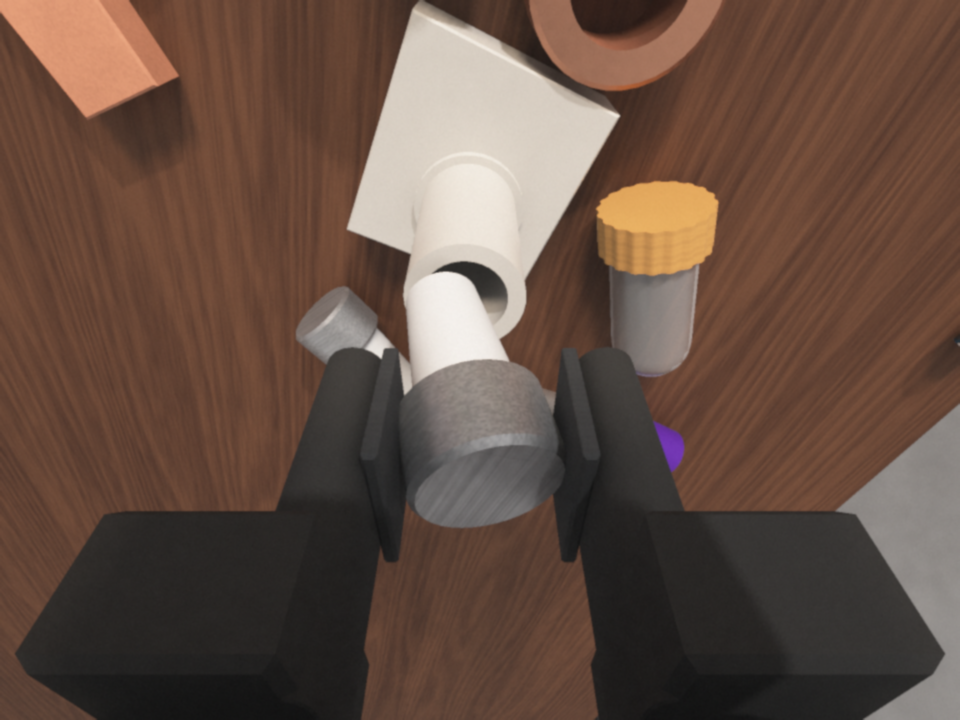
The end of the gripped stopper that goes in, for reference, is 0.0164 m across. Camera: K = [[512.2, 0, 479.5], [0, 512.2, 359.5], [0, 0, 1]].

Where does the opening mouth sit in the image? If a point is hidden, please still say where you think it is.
(465, 299)
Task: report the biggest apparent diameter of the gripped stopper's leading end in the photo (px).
72
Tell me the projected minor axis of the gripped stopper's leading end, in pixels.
55
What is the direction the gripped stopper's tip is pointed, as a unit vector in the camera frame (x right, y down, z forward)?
[-0.22, -0.71, 0.67]
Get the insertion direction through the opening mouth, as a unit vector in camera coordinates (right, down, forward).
[0.00, -0.64, 0.76]
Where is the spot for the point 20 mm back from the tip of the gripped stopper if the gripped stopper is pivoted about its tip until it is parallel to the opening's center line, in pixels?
(434, 371)
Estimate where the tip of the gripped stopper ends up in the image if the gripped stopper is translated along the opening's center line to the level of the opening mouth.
(442, 296)
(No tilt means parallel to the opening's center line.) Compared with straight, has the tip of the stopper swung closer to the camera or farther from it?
closer
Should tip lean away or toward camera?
away
